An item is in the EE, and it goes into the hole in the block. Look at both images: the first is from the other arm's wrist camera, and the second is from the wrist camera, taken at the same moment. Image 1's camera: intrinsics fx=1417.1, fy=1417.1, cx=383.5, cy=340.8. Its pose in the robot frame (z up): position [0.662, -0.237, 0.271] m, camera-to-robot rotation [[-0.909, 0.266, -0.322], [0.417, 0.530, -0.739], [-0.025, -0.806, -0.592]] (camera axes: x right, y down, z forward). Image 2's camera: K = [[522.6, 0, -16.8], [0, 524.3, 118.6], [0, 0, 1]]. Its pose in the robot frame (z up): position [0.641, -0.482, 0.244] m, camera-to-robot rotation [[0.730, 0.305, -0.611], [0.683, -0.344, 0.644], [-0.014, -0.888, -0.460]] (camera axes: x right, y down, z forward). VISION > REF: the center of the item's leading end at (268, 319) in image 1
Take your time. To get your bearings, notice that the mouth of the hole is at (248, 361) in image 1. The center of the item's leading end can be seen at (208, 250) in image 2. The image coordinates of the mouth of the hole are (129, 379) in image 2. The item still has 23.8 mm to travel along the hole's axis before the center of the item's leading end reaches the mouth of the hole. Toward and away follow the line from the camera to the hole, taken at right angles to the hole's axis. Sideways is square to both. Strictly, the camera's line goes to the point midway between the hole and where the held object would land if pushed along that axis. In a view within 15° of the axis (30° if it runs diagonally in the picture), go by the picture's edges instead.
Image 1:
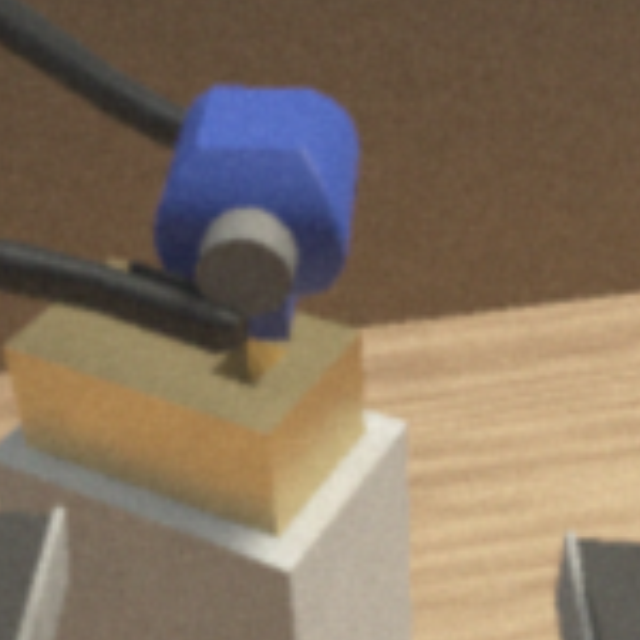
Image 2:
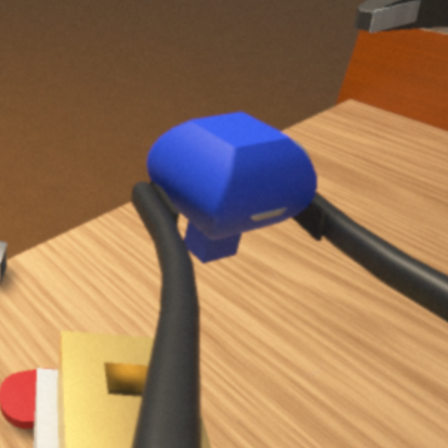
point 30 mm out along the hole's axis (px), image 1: (231, 192)
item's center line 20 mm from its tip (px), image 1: (260, 191)
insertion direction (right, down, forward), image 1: [0.03, 0.81, 0.59]
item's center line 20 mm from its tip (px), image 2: (227, 173)
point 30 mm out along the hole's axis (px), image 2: (147, 277)
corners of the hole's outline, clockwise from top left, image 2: (103, 362), (150, 365), (157, 398), (107, 394)
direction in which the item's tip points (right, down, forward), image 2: [-0.01, 0.91, 0.42]
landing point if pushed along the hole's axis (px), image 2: (191, 326)
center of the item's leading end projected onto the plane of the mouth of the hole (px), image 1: (280, 457)
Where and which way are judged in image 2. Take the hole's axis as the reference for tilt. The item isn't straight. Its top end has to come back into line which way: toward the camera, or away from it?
toward
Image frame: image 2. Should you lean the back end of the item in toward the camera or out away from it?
toward
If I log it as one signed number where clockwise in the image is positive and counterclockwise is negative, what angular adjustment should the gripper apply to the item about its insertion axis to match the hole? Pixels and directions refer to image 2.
25°
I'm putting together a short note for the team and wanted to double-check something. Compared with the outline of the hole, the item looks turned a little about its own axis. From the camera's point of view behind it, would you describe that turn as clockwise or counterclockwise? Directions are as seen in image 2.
Counterclockwise
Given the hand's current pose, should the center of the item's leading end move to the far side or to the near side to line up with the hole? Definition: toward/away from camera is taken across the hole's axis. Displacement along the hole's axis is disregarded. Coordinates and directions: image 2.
near side
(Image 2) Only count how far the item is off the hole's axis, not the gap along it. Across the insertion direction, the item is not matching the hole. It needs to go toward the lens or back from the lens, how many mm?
Toward the lens, 20.9 mm.
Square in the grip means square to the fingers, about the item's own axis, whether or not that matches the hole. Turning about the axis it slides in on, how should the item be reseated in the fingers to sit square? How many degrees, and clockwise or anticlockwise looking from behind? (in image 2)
20 degrees clockwise
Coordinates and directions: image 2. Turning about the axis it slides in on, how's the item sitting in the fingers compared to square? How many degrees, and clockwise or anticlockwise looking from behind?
20 degrees anticlockwise
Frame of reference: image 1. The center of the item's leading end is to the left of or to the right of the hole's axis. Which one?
right
